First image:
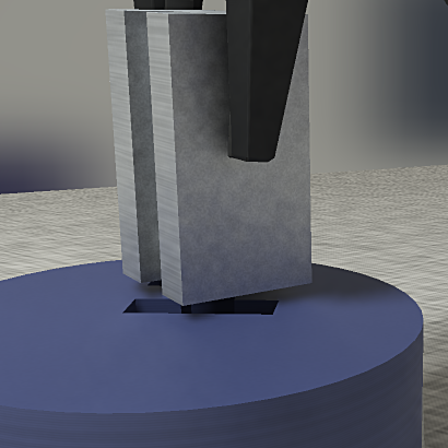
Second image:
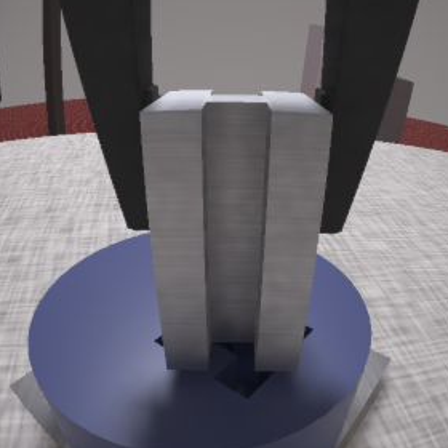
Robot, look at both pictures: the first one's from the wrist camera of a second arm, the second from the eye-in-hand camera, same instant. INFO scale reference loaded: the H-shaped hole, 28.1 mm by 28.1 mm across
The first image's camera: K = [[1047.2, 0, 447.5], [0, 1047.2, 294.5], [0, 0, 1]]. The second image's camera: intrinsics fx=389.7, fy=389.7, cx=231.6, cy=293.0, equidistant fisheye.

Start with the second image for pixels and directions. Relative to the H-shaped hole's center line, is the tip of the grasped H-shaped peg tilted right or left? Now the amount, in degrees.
0°
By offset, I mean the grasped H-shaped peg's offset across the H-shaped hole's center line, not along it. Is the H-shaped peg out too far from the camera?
No
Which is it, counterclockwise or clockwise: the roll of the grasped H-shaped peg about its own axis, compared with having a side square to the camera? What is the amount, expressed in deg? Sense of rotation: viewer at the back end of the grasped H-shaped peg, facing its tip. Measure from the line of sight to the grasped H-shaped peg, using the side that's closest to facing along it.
0°
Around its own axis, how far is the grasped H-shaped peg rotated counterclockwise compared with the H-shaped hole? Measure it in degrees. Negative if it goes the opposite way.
37
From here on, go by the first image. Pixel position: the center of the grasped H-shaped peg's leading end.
x=216, y=278
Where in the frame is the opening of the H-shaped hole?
x=211, y=292
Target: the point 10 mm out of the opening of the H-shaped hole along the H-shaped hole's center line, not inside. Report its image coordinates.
x=209, y=244
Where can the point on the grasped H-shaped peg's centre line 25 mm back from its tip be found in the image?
x=211, y=153
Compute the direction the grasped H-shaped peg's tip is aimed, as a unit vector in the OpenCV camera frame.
[-0.02, 0.96, 0.28]
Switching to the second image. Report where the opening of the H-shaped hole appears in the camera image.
x=235, y=335
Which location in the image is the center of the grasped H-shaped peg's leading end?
x=232, y=328
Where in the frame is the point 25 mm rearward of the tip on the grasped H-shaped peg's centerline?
x=234, y=232
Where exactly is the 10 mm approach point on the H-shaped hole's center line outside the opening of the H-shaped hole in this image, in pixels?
x=236, y=302
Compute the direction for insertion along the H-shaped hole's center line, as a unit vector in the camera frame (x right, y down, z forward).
[-0.01, 0.81, 0.58]
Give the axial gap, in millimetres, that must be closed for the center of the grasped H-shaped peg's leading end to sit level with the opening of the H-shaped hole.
3 mm
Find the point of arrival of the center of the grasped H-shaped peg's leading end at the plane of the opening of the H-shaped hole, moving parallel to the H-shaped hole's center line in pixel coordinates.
x=232, y=337
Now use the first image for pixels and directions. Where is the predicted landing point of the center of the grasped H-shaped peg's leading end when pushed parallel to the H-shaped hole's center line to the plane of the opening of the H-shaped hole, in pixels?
x=217, y=293
